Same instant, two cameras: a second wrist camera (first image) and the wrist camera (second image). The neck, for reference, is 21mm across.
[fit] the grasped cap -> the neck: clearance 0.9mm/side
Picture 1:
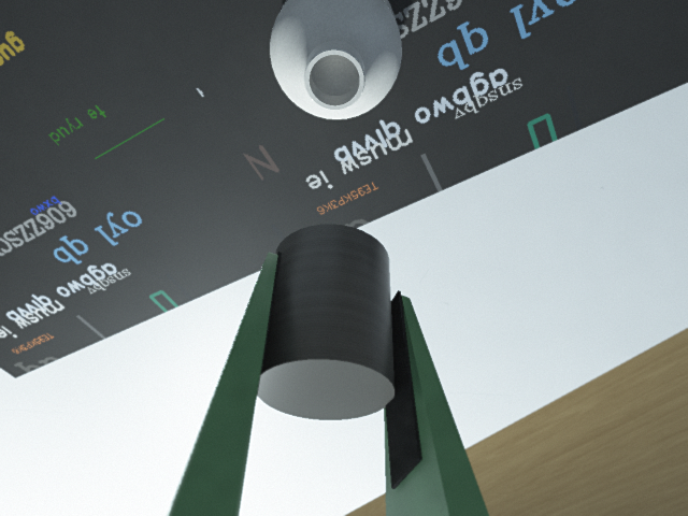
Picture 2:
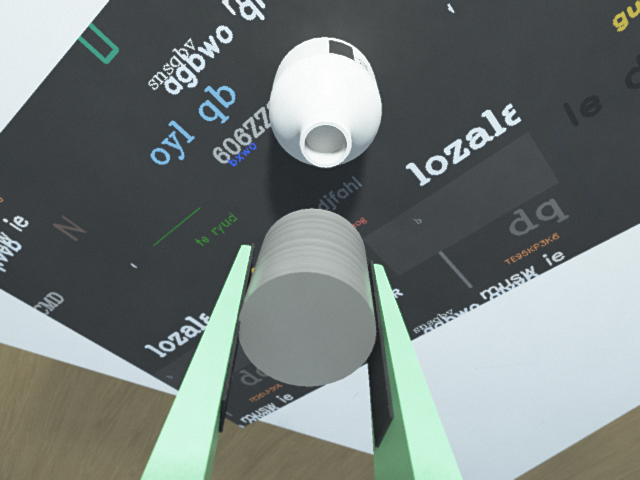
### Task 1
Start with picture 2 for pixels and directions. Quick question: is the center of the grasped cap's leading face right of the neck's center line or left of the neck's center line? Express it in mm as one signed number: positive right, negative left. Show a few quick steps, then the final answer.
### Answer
Leading end at (313, 257), neck at (325, 145)
Gap along the axis ≈ 85.0 mm
Pushed straight on, it lands at (316, 117)
Its miss has a component of 9.0 px left
Scale that way ≈ 2.53 px/mm
Offset = 9.0 / 2.53 = 3.6 mm
Answer: -3.6

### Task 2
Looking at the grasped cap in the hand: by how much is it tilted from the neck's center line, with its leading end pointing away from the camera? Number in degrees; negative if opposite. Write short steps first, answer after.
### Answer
Leading end at (313, 257)
30 mm back along its center line: (307, 330)
If it were straight, that would be at (311, 356)
The difference has a component of 23.1 px closer to the camera
At about 3.5 px/mm, that's 23.1 / 3.5 = 6.6 mm
Its tail end leans asin(6.6 / 30) = 13° that way, so its leading end points farther from the camera
Answer: 13

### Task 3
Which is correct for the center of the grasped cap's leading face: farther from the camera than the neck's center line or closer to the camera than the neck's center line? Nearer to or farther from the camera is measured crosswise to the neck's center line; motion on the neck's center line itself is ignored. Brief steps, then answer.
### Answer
Picture 2: leading end at (313, 257), neck at (325, 145)
Picture 1: leading end at (332, 262), neck at (334, 80)
Let g be the gap along the axis, d the offset away from picture 2's camera, and s the offset to the right in picture 2
s ≈ -3.5 mm
In picture 2 it looks 26.6 mm out along the axis: 0.44 g + 0.9 d + 0.02 s = 26.6
In picture 1 it looks 37.9 mm out along the axis: 0.31 g - 0.94 d - 0.14 s = 37.9
Solving: g = 84.8 mm, d = -11.8 mm
Answer: closer
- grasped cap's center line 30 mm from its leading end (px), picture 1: (325, 389)
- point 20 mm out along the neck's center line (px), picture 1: (333, 102)
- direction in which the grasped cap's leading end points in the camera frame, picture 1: [0.02, -0.77, 0.64]
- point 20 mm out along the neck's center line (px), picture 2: (325, 169)
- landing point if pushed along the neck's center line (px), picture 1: (337, 115)

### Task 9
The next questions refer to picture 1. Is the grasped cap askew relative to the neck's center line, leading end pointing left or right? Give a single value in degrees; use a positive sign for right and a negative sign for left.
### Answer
1
